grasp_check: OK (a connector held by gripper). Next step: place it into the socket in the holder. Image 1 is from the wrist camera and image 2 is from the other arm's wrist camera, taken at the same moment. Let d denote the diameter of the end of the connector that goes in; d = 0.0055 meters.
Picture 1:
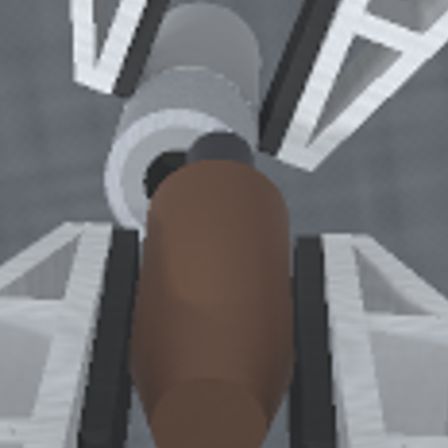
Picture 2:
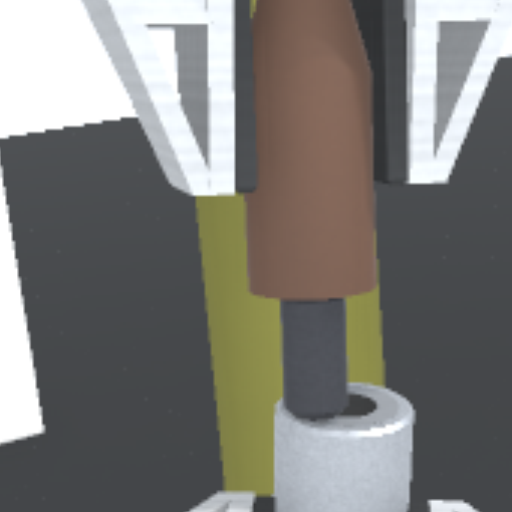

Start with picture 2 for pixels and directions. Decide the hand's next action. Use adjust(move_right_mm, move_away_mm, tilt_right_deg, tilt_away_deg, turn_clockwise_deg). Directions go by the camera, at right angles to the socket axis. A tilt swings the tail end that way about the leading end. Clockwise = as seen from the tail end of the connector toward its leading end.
adjust(2.4, 3.5, 3, -7, 0)
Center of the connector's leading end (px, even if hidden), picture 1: (221, 157)
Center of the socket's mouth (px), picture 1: (178, 183)
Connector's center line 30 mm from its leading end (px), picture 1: (211, 371)
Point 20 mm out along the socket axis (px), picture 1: (160, 283)
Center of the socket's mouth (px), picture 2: (344, 405)
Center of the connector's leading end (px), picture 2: (316, 414)
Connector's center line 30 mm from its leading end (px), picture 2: (305, 58)
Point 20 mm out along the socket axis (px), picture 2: (352, 183)
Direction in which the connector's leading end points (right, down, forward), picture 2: [0.02, 0.99, 0.17]
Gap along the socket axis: 0.5 mm
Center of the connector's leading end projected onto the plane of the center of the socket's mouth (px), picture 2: (316, 420)
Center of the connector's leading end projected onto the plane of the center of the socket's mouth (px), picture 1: (221, 154)
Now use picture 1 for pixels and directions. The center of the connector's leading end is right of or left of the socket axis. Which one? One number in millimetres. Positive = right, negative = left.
+3.1
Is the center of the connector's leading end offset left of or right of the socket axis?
Right
